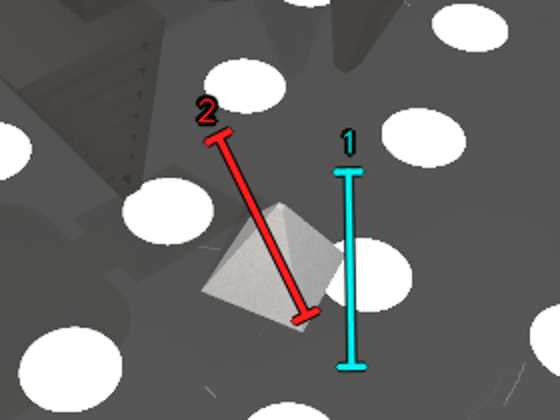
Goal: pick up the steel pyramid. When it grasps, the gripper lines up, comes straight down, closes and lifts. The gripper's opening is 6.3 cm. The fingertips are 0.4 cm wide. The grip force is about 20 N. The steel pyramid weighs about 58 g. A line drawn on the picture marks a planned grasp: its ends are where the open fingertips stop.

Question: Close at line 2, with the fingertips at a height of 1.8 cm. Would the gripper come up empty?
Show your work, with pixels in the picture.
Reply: Open fingertips: (218, 136) and (306, 315)
Way in: clear.
The fingers overlap it by 0.6 cm from their tips.
They meet a corner or a slope.
That's too steep for friction to hold.
Answer: Yes.
